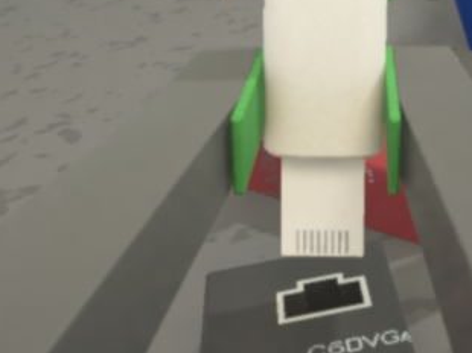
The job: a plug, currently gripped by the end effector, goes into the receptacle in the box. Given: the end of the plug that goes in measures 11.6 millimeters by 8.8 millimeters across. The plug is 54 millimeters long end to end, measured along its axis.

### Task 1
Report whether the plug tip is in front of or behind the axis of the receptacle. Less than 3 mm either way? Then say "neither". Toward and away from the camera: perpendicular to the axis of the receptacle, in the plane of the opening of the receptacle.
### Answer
neither
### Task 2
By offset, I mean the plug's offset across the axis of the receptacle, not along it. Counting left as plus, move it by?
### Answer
1.3 mm
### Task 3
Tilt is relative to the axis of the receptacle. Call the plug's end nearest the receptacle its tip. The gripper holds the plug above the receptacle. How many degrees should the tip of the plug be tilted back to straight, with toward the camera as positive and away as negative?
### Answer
-9°
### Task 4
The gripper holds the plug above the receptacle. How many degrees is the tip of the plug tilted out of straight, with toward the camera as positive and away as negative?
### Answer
+9°
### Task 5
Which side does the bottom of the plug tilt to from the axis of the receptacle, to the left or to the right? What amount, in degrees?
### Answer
Left, 11°
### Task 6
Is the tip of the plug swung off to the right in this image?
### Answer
No.
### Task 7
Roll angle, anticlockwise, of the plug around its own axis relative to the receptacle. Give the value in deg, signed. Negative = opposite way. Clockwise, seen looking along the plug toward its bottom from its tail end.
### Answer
-6
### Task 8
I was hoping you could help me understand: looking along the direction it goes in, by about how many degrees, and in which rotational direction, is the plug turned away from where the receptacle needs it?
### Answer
6° clockwise
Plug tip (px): (322, 249)
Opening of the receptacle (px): (322, 299)
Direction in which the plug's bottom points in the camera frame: [-0.02, 0.99, 0.15]
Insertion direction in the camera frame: [0.15, 0.94, 0.32]
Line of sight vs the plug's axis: 72°
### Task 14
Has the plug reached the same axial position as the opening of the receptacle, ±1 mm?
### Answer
No
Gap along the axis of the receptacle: 9.0 mm
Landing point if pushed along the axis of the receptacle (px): (332, 302)
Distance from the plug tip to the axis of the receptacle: 2.0 mm
